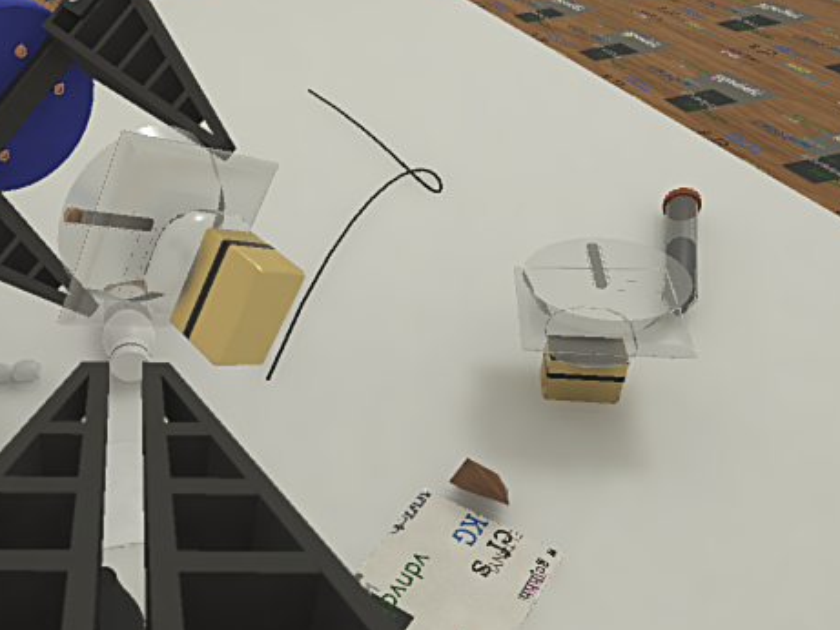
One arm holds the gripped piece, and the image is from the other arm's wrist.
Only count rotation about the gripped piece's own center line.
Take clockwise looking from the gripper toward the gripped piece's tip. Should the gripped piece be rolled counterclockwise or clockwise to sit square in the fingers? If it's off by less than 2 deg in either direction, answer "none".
counterclockwise
